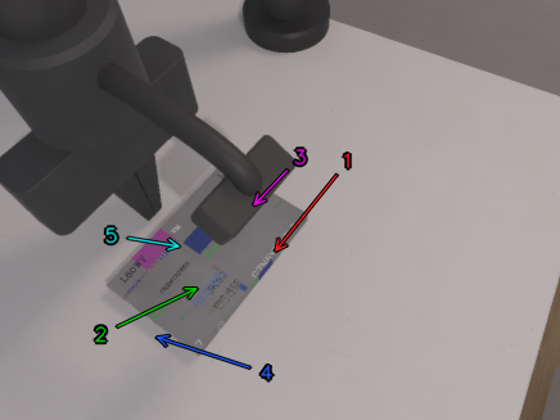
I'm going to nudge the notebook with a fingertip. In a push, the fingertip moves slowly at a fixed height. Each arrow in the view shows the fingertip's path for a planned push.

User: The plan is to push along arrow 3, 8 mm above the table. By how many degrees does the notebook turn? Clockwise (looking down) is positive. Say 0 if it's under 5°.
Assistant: 0
